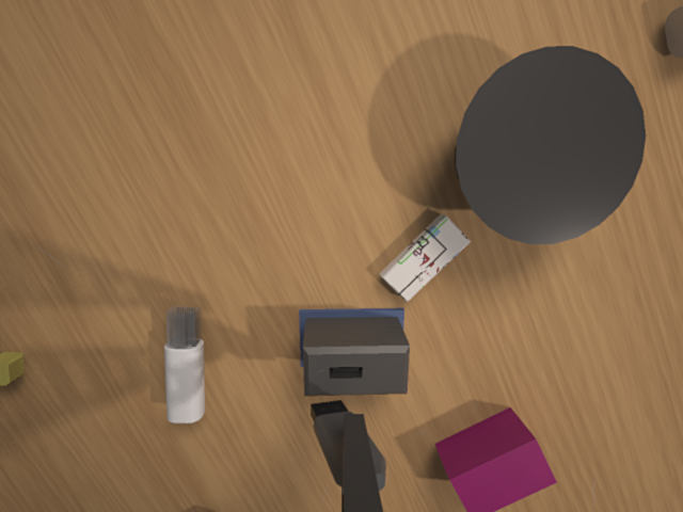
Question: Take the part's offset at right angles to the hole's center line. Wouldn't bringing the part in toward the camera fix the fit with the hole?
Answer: Yes

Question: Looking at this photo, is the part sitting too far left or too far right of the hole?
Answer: It's sitting too far left.

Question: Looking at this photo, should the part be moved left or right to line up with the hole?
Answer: It should be moved right.

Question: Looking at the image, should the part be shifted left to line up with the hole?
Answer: No

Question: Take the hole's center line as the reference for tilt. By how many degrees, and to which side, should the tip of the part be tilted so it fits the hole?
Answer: 14° to the right

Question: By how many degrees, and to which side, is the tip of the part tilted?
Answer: 14° to the left

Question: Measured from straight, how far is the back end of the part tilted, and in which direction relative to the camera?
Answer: 11°, toward the camera

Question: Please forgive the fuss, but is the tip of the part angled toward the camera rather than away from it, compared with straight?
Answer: No
